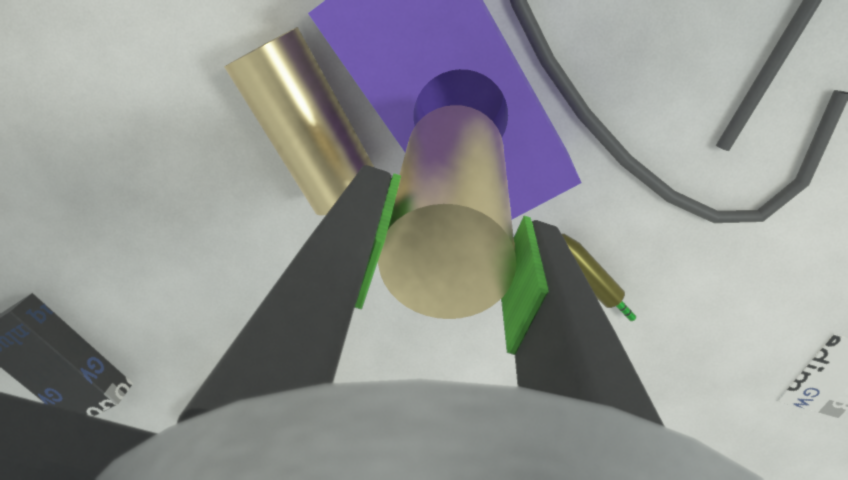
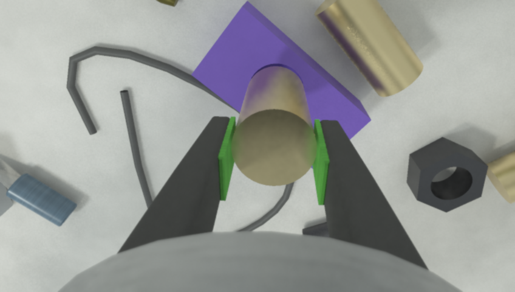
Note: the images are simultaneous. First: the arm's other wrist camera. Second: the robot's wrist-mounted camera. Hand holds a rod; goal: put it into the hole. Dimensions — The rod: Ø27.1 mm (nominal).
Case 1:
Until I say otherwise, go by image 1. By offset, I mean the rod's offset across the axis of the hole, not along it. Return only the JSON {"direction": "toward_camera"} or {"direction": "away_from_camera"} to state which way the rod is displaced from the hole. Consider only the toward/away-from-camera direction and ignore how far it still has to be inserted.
{"direction": "away_from_camera"}
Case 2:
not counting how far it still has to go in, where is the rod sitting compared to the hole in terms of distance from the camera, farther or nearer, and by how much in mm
farther, 4 mm
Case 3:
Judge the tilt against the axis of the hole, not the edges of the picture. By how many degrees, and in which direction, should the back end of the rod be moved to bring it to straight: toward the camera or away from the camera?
2°, toward the camera
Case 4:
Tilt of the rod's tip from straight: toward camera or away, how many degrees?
Toward, 2°
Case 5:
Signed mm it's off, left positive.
1 mm
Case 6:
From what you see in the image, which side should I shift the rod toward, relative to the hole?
The right
